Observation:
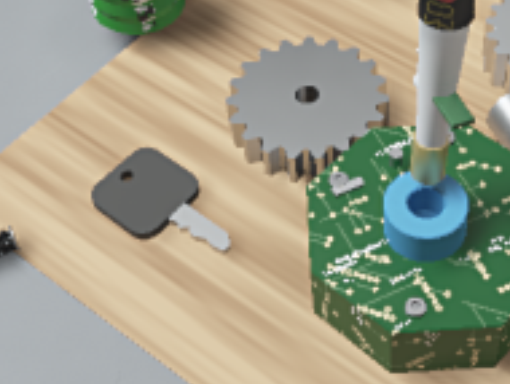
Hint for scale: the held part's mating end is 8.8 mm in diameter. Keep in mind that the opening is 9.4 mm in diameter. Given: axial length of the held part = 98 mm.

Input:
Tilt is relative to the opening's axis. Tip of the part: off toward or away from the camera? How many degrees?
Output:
Toward, 5°

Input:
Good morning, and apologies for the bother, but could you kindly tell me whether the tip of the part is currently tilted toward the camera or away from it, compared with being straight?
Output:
Toward

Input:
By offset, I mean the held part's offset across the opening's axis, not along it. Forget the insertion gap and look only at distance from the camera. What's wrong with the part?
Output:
Too far from the camera.

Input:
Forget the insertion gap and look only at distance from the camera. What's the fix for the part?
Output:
Move it toward the camera.

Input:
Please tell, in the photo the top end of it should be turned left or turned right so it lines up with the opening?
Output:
left
